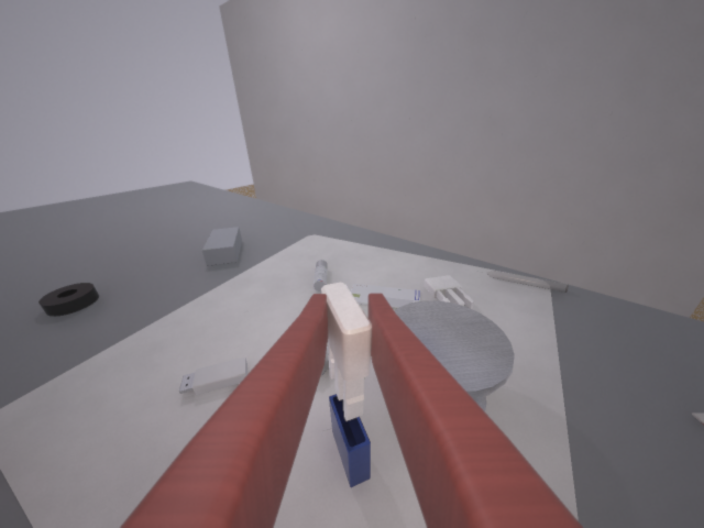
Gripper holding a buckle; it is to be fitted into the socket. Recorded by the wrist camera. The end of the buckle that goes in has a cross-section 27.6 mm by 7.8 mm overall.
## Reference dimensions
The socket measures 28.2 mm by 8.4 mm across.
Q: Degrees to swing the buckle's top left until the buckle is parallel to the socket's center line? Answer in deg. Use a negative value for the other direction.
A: +1.9
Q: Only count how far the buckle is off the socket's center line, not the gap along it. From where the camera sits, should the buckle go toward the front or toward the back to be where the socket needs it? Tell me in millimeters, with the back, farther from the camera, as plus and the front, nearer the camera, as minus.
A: +4 mm
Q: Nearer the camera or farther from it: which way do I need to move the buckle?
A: Farther from it.
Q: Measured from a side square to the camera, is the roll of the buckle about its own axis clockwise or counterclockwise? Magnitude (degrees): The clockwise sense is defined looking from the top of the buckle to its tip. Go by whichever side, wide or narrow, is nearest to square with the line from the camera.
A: Counterclockwise, 18.3 degrees
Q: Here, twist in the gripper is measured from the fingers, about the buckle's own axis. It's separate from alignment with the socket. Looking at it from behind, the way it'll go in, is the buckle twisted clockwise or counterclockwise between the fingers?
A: counterclockwise
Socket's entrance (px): (348, 417)
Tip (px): (345, 393)
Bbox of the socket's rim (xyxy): [331, 392, 366, 448]
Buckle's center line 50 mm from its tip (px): (344, 303)
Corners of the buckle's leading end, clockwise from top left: (329, 374), (344, 370), (363, 414), (346, 421)
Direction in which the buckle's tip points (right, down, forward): [0.00, 0.89, 0.46]
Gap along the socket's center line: 24 mm
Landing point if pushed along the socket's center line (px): (347, 425)
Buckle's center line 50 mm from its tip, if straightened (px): (339, 304)
